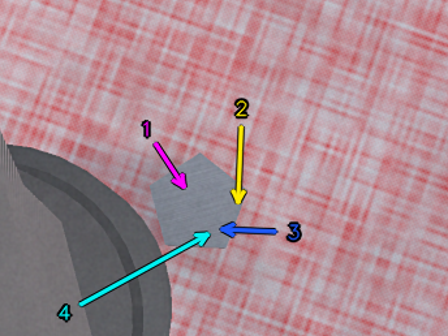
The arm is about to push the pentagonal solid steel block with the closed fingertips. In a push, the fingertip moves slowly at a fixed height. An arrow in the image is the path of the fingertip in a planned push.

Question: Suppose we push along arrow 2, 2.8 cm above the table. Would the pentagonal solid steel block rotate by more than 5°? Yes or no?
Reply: Yes
